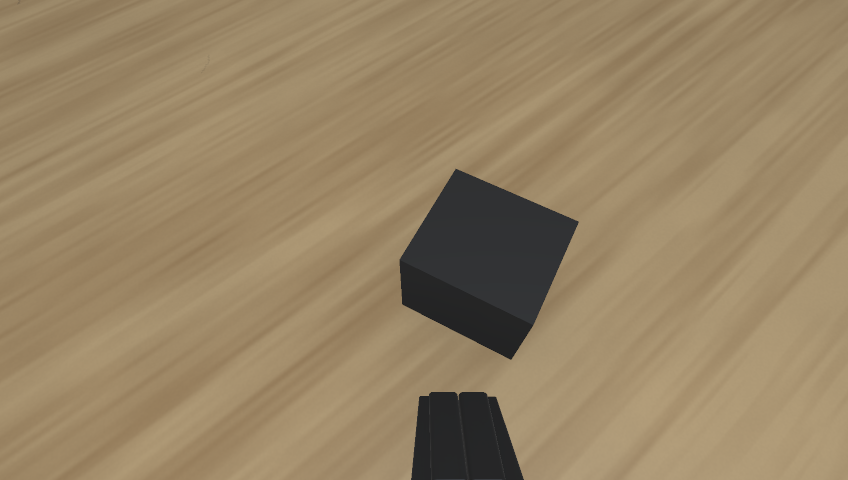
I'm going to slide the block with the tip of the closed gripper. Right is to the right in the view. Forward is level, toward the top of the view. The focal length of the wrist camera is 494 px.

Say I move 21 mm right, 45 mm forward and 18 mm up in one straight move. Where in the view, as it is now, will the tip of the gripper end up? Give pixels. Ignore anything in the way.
(536, 231)

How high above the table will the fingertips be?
33 mm

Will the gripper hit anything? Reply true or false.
true

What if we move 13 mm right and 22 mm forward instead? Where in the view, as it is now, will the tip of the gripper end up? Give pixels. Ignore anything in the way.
(503, 338)
